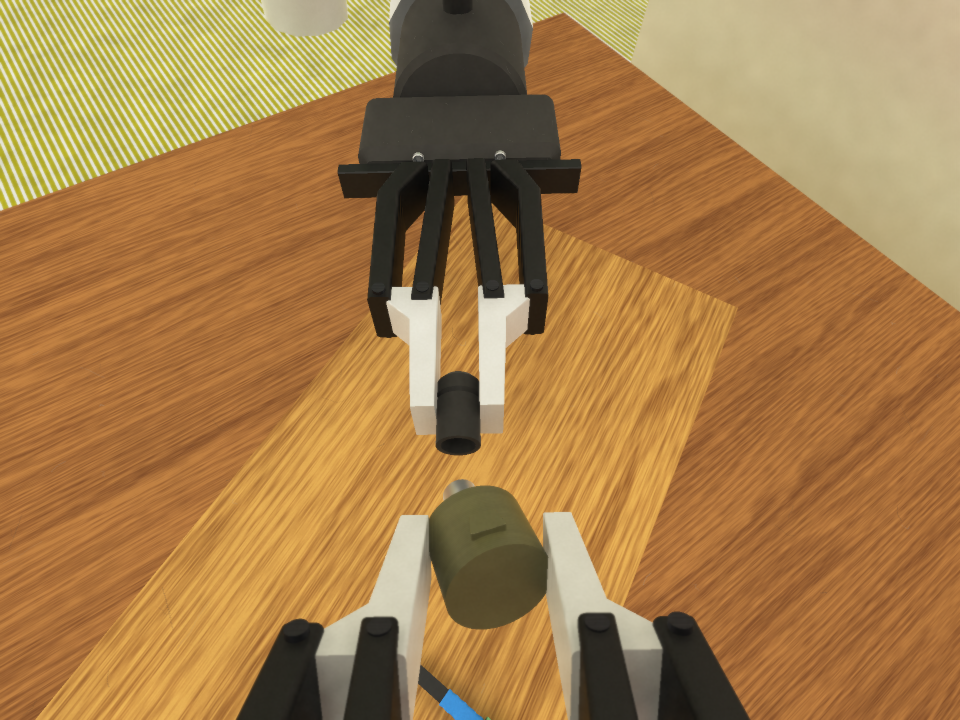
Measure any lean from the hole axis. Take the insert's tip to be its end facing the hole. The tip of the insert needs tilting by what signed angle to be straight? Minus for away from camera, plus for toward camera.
+29°
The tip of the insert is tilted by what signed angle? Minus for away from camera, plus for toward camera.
-29°
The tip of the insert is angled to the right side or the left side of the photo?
It is angled to the left side.
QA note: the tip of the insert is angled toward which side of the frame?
Left
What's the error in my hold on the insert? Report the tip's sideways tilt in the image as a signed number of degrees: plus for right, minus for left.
-16°
